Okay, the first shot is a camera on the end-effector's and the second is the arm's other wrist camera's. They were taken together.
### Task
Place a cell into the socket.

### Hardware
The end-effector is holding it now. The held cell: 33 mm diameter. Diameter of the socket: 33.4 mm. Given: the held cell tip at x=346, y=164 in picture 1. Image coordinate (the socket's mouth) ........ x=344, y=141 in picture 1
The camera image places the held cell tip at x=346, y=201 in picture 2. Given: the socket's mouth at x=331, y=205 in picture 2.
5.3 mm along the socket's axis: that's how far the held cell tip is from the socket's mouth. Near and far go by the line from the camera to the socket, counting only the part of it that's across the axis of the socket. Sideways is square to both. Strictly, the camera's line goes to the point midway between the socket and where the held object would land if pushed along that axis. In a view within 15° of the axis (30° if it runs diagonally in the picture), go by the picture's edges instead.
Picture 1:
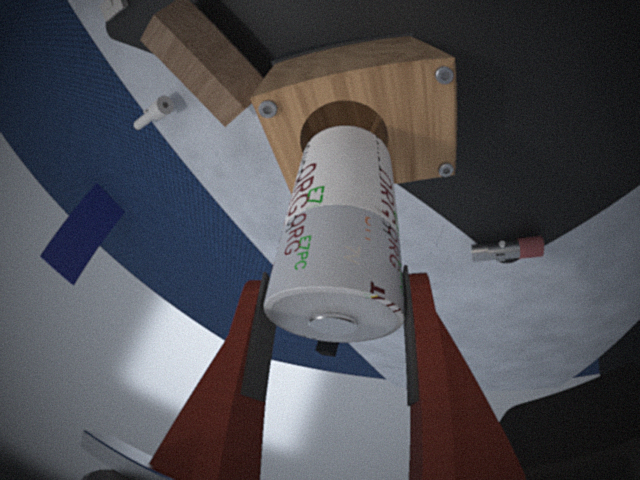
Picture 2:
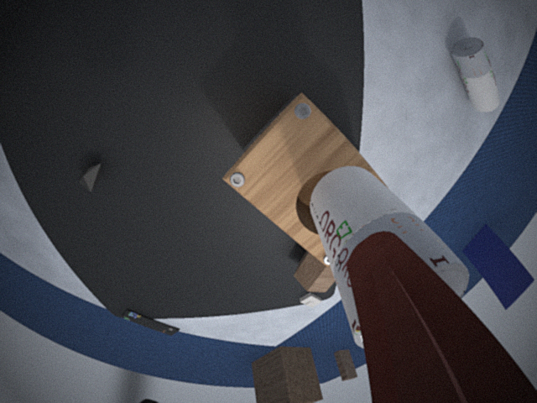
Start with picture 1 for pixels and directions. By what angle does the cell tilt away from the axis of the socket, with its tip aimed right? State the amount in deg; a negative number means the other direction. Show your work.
Tip at x=346, y=164
50 mm back along its center line: x=337, y=281
If it were straight, that would be at x=357, y=276
The difference has a component of 20.9 px left
At about 4.0 px/mm, that's 20.9 / 4.0 = 5.2 mm
Its tail end leans asin(5.2 / 50) = 6° that way, so its tip points right
Answer: 6
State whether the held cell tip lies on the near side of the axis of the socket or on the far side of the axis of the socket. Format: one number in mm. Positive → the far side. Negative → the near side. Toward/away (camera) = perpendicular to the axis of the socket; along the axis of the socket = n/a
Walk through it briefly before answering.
Picture 1: tip at x=346, y=164, socket at x=344, y=141
Picture 2: tip at x=346, y=201, socket at x=331, y=205
Let g be the gap along the axis, d the offset away from picture 1's camera, and s the offset to the right in picture 1
s ≈ -0.2 mm
In picture 1 it looks 8.5 mm out along the axis: 0.47 g + 0.88 d = 8.5
In picture 2 it looks 1.1 mm out along the axis: 0.45 g - 0.22 d - 0.87 s = 1.1
Solving: g = 5.4 mm, d = 6.8 mm
Answer: 6.8
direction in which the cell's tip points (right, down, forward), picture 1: [0.11, -0.78, 0.62]
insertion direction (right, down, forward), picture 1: [0.01, -0.75, 0.66]
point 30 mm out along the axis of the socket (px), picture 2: x=345, y=240
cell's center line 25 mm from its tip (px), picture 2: x=368, y=233
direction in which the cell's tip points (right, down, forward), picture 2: [-0.03, -0.45, 0.89]
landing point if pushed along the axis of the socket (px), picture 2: x=343, y=196
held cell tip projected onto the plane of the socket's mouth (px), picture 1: x=345, y=156
